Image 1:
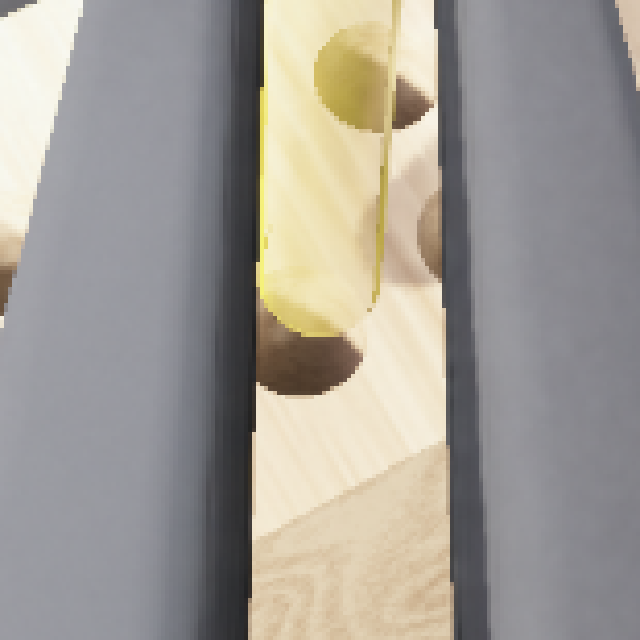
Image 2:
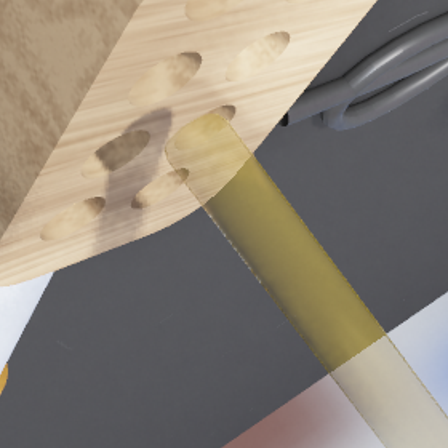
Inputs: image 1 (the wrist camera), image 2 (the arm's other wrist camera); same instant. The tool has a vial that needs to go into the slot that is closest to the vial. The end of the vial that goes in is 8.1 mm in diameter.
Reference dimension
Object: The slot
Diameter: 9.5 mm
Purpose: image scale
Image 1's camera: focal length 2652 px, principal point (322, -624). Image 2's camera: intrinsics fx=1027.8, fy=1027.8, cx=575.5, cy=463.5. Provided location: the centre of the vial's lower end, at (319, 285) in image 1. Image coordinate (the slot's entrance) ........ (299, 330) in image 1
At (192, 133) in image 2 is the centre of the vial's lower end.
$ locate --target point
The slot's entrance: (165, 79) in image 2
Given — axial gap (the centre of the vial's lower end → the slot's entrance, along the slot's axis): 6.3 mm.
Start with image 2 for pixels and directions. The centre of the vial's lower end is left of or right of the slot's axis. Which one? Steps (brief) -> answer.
Tip at (192, 133), slot at (165, 79)
Gap along the axis ≈ 6.3 mm
Pushed straight in, it lands at (156, 85)
Its miss has a component of 11.2 px left
Scale that way ≈ 9.02 px/mm
Offset = 11.2 / 9.02 = 1.2 mm
So: left
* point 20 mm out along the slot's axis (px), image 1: (305, 163)
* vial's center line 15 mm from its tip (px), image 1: (325, 155)
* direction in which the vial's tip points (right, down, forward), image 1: [-0.02, 0.75, 0.66]
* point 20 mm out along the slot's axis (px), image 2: (277, 228)
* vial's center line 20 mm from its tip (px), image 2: (302, 280)
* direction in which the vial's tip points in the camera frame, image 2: [-0.58, -0.80, -0.14]
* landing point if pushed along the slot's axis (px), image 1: (317, 335)

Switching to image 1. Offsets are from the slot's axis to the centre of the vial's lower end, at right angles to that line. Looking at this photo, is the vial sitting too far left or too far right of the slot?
It's sitting too far right.

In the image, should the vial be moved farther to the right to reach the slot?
No
